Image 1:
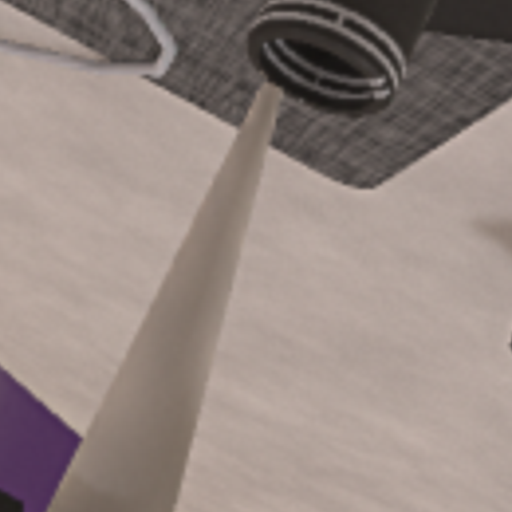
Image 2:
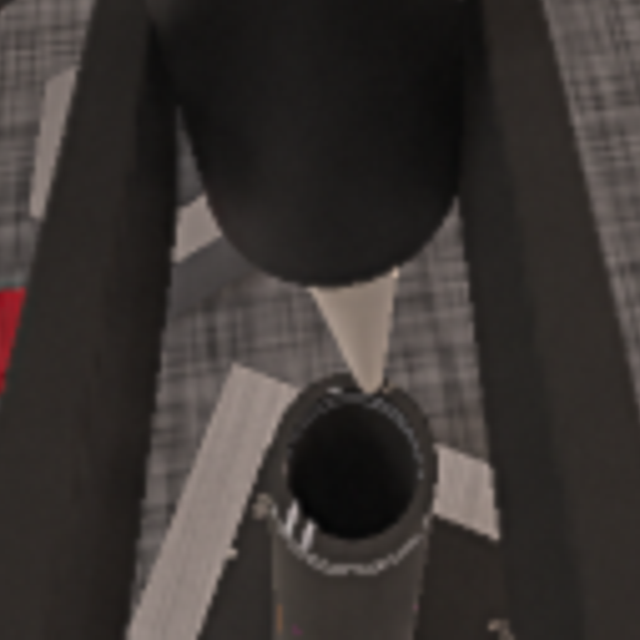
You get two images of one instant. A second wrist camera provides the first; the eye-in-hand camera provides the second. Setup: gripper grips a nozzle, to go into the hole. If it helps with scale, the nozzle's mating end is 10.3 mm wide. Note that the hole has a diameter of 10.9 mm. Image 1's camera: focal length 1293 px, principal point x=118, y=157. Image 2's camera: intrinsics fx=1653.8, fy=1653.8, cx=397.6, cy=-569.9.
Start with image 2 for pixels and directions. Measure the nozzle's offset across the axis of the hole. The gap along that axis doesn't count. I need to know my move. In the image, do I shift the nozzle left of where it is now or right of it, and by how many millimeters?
Left of it, 0.9 mm

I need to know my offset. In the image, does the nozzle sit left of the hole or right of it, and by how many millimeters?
Right of it, 0.9 mm

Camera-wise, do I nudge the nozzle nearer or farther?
nearer

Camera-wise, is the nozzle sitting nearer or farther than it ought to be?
farther

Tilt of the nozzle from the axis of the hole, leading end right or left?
Right

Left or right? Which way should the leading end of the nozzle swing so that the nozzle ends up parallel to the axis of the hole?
Left

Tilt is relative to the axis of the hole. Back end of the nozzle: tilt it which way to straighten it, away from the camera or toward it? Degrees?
Away from the camera, 2°

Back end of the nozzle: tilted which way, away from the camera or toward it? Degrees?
Toward the camera, 2°

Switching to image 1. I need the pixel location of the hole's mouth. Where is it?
x=315, y=76

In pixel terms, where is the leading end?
x=271, y=89

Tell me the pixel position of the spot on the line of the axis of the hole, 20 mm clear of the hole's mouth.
x=220, y=275

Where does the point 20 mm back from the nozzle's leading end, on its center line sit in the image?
x=197, y=287

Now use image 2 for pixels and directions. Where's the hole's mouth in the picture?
x=353, y=462

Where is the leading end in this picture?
x=370, y=378

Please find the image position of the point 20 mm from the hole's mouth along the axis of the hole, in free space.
x=358, y=367

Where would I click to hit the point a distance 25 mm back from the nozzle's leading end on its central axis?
x=351, y=262

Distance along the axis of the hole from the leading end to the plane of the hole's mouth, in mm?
0.5 mm

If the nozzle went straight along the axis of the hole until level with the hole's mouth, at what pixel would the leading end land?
x=370, y=380

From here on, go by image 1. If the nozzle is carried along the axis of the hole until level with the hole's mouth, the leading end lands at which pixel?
x=274, y=85
